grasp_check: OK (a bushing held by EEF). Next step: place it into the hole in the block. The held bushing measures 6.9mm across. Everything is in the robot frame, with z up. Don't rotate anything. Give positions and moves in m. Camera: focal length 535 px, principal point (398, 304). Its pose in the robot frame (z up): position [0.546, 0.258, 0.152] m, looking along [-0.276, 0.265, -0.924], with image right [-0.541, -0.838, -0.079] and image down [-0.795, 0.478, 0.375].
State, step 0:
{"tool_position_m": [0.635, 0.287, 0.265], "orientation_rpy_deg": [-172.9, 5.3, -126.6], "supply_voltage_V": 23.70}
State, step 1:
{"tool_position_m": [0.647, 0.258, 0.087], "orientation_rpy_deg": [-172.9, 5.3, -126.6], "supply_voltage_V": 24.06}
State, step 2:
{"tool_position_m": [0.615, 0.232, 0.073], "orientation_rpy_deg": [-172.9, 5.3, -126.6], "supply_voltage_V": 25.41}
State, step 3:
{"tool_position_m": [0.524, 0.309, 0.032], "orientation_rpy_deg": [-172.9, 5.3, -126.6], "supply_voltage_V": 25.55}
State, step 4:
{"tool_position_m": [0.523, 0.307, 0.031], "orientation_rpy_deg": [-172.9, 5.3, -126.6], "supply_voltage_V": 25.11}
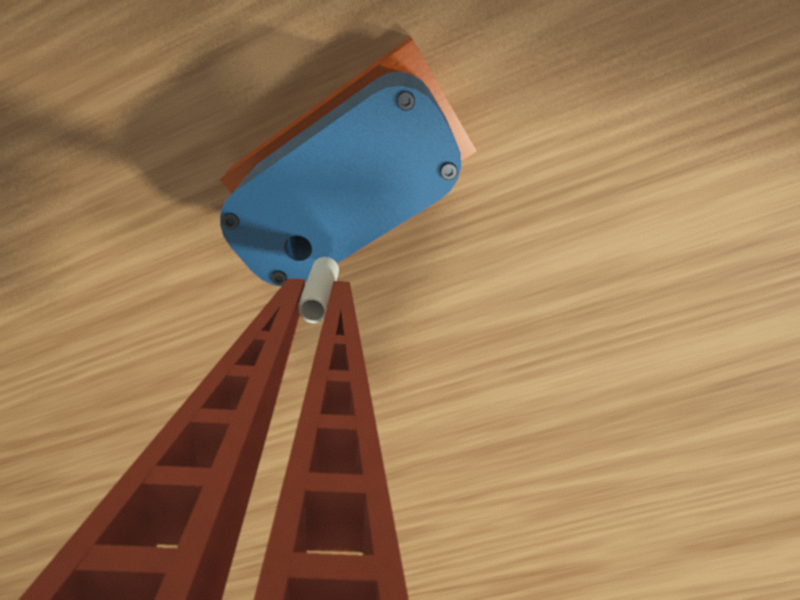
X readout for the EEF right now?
0.523

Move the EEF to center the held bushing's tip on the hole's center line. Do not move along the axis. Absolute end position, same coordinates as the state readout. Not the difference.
[0.529, 0.314, 0.032]
